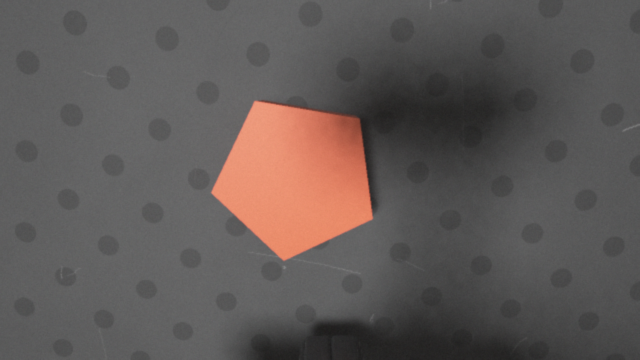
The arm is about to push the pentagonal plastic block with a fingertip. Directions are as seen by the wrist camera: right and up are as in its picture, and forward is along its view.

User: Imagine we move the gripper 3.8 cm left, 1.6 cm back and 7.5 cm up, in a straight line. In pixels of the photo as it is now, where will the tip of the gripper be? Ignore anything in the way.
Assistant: (222, 159)

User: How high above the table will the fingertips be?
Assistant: 1.3 cm

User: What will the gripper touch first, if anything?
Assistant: The pentagonal plastic block
